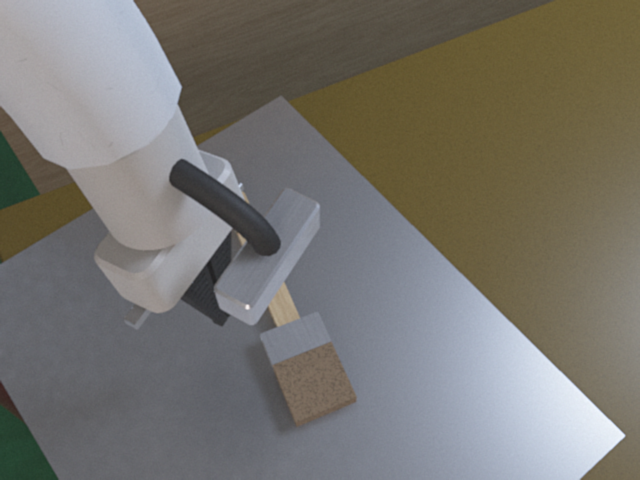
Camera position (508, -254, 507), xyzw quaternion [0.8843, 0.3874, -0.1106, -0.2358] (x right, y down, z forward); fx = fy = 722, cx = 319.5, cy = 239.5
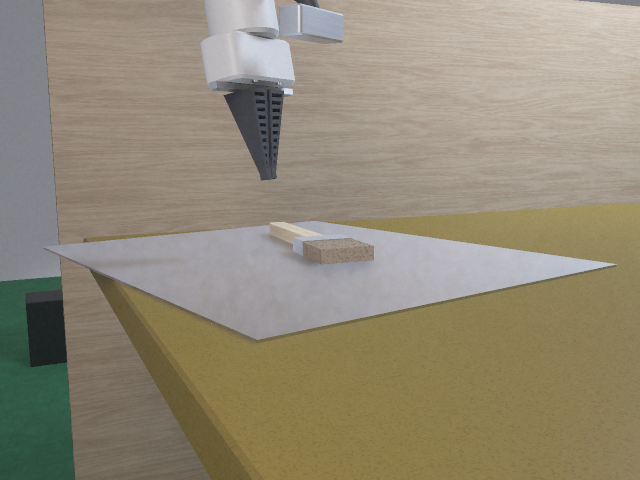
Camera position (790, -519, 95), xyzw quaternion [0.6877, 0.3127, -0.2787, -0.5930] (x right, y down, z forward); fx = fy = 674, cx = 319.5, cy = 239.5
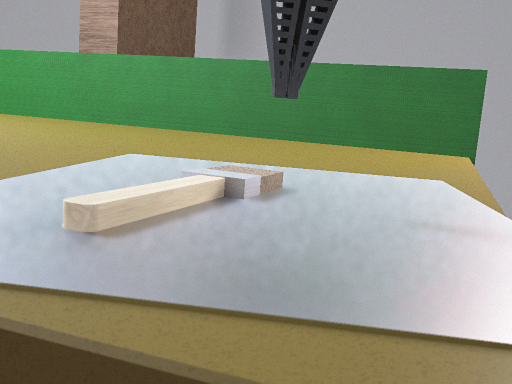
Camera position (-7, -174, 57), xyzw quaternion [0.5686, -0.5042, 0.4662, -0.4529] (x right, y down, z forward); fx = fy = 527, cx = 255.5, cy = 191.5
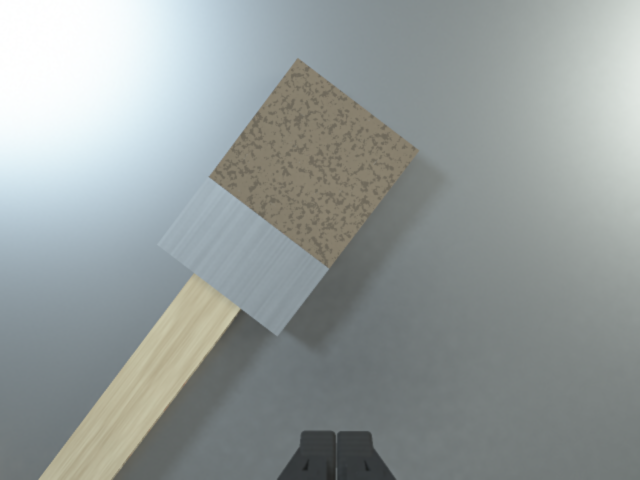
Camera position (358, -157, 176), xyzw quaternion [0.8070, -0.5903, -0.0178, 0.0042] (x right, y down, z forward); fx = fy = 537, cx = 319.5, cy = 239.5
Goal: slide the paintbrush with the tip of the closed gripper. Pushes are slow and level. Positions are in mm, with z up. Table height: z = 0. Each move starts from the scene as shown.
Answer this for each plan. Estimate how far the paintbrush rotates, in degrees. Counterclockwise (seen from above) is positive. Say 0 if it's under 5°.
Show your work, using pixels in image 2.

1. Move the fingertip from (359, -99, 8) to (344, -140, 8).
Center of mass: (314, 242)
Path: (365, 240) to (320, 243)
Looking along the push, its line passes 25 mm left of the center of mass.
Pushing on the left turns it clockwise.
Answer: -17

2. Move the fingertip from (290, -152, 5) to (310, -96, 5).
Center of mass: (314, 242)
Path: (272, 242) to (331, 238)
Looking along the push, its line passes 22 mm left of the center of mass.
Pushing on the left turns it clockwise.
Answer: -27

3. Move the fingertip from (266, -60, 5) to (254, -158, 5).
Center of mass: (314, 242)
Path: (330, 231) to (244, 239)
Looking along the push, its line passes 64 mm right of the center of mass.
Pushing on the right turns it counterclockwise.
Answer: 36

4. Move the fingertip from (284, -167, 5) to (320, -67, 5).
Center of mass: (314, 242)
Path: (254, 243) to (360, 236)
Looking along the push, its line passes 23 mm left of the center of mass.
Pushing on the left turns it clockwise.
Answer: -44

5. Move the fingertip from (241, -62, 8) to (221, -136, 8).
Center of mass: (314, 242)
Path: (312, 226) to (244, 231)
Looking along the push, its line passes 95 mm right of the center of mass.
Pushing on the right turns it counterclockwise.
Answer: 25
